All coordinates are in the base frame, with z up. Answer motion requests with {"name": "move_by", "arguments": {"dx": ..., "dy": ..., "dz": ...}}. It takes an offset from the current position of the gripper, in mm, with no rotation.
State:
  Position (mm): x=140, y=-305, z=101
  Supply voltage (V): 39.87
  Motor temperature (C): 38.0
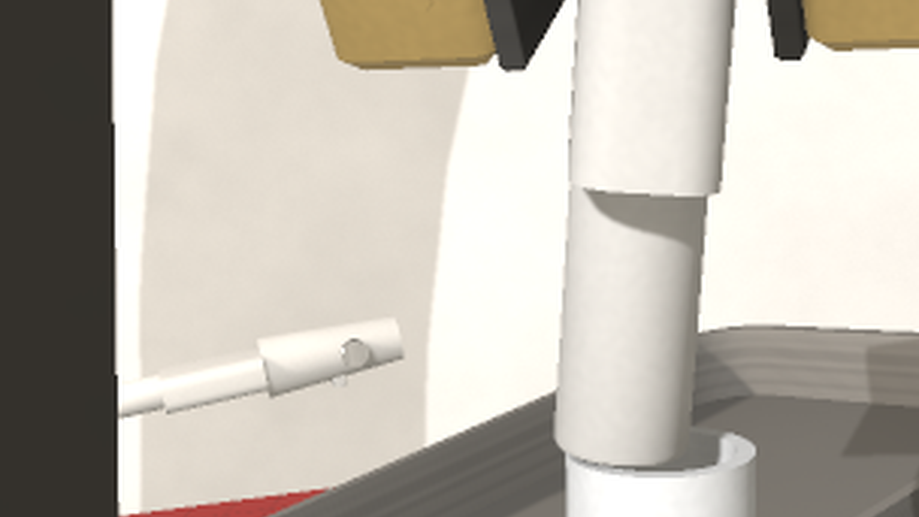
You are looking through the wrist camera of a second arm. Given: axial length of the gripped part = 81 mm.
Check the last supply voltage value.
39.87 V
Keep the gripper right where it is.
{"name": "move_by", "arguments": {"dx": 0, "dy": 0, "dz": 0}}
